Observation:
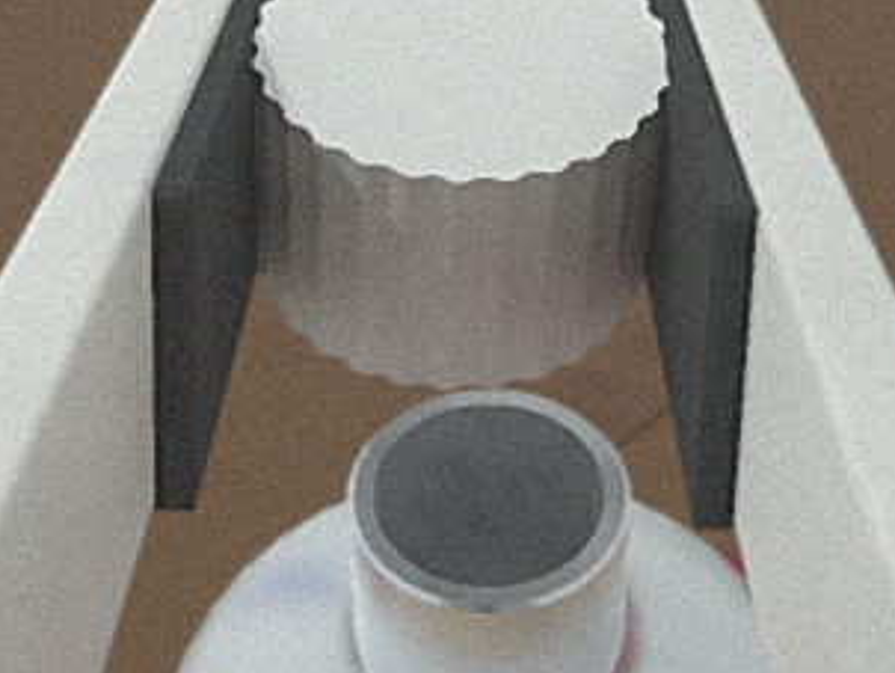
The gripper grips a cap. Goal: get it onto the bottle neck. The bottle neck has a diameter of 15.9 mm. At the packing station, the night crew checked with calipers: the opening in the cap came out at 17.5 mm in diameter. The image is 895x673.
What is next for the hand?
Swing the cap's tail end 3.1° left, pivoting on its leading end. Shift the cap 1.9 mm right and 8.1 mm closer to the camera. Then push it straight on.
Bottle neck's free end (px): (489, 491)
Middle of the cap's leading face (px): (451, 246)
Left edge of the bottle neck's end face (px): (347, 493)
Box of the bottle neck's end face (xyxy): [348, 385, 630, 609]
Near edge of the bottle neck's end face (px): (491, 609)
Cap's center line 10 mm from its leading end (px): (458, 107)
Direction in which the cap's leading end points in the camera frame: [-0.04, 0.80, 0.60]
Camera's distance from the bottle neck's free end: 11.7 cm
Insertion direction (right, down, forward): [0.01, 0.80, 0.61]
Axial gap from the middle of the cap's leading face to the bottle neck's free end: 11.2 mm
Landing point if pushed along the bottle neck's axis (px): (454, 384)
